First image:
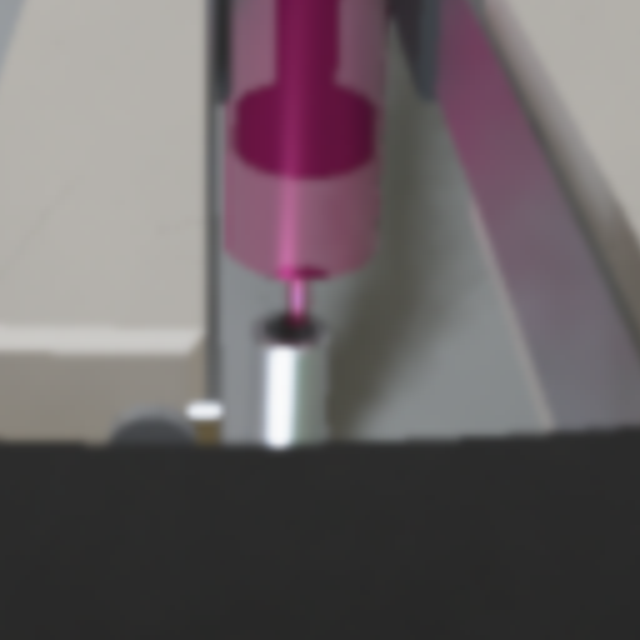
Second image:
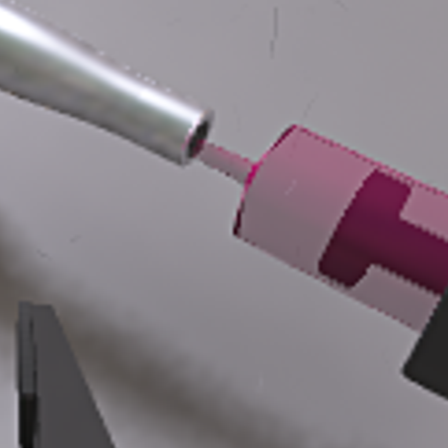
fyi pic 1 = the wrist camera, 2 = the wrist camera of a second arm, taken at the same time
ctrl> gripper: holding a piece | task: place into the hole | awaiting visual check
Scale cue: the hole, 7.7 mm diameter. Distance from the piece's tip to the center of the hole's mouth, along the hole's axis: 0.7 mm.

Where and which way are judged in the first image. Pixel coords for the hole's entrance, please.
(289, 329)
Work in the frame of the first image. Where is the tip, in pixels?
(297, 321)
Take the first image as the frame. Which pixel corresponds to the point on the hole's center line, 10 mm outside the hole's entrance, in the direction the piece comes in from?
(291, 272)
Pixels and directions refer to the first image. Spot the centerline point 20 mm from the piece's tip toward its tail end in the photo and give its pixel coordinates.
(302, 204)
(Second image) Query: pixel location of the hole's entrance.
(198, 138)
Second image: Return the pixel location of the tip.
(197, 148)
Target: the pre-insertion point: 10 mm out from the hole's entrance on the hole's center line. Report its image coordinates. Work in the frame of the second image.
(248, 162)
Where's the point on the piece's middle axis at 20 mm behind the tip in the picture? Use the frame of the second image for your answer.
(298, 197)
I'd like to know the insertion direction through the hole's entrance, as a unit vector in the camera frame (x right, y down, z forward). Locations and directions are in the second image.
[-0.79, -0.47, 0.38]
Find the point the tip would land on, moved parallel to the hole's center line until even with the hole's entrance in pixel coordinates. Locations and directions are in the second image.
(194, 146)
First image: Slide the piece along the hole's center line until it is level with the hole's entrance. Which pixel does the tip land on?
(297, 325)
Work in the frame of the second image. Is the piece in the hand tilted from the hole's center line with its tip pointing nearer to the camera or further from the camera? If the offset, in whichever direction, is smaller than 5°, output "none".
none
